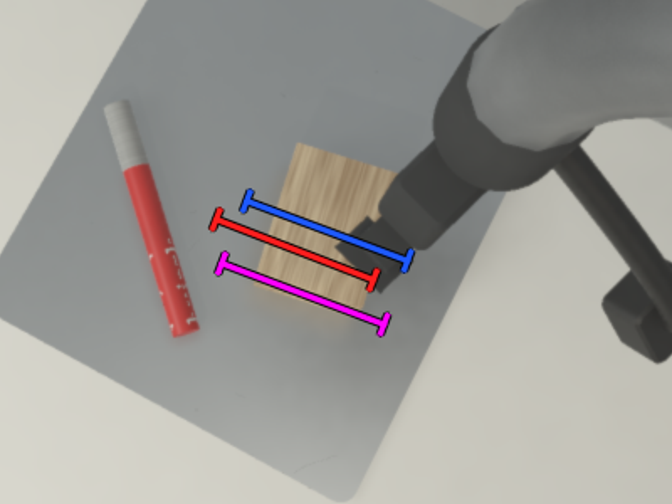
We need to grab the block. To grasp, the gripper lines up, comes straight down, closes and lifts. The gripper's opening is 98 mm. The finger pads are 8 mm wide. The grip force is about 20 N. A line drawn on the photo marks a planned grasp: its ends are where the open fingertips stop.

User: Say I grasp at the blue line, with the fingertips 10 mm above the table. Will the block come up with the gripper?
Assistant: Yes.
